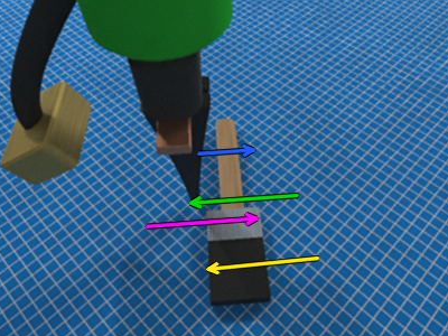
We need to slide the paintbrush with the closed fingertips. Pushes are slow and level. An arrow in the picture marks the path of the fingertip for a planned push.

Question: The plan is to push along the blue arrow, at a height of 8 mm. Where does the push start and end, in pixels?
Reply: From (198, 153) to (253, 150)

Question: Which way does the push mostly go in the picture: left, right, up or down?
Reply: right

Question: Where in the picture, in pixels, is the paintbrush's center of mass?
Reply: (232, 214)

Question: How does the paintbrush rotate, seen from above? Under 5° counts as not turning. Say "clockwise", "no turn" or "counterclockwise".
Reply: clockwise
